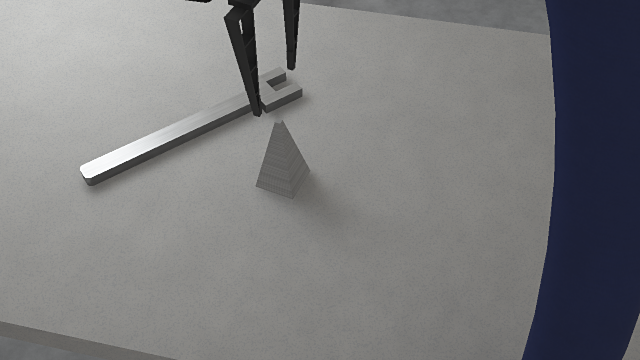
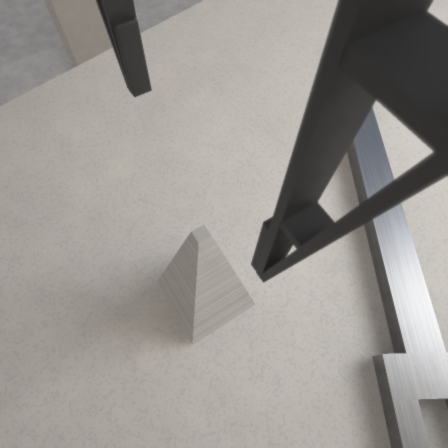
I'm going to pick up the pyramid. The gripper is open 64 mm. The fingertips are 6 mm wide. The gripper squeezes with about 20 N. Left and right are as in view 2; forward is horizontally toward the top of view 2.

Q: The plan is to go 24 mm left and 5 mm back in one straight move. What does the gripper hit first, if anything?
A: Nothing
